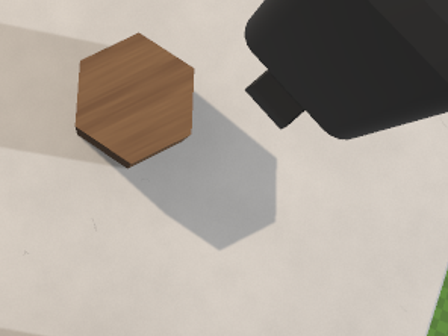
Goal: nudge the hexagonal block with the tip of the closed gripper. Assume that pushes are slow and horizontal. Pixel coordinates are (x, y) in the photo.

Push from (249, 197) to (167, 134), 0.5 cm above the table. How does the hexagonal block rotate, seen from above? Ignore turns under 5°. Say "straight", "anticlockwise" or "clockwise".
straight
